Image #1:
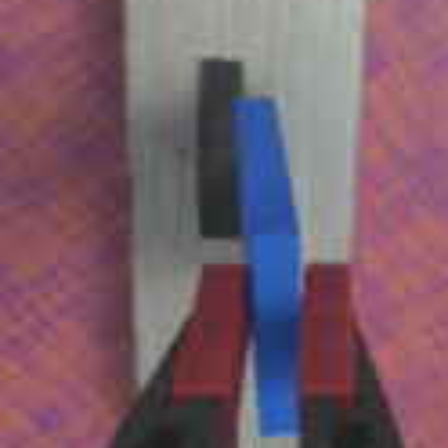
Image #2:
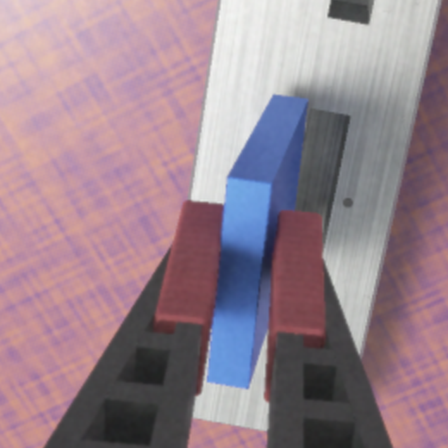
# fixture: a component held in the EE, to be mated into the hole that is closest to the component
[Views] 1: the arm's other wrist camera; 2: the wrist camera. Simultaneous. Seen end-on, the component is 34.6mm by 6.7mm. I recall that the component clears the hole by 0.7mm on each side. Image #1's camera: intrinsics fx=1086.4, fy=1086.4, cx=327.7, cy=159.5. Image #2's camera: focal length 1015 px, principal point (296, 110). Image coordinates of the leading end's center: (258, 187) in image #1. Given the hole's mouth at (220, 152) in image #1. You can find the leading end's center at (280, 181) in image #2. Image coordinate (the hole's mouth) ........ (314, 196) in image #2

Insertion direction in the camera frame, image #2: [0.05, -0.30, 0.95]
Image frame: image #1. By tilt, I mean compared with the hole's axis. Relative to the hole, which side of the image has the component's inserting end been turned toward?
Left
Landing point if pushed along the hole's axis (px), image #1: (259, 173)
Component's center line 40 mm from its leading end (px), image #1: (276, 318)
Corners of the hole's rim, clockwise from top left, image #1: (197, 57), (244, 59), (241, 239), (197, 238)
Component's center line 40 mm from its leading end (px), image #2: (244, 271)
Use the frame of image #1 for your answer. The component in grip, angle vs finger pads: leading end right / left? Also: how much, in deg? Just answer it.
Left, 7.4 degrees
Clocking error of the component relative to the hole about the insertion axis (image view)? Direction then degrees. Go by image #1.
CCW 3.5 deg
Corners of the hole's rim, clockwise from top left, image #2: (309, 107), (351, 115), (317, 279), (278, 272)
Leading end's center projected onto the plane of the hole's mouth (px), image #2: (282, 171)
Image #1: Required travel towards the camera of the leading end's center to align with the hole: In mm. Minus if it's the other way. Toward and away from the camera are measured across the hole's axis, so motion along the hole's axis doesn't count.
4
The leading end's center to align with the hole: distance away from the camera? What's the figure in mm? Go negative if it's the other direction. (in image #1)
-4
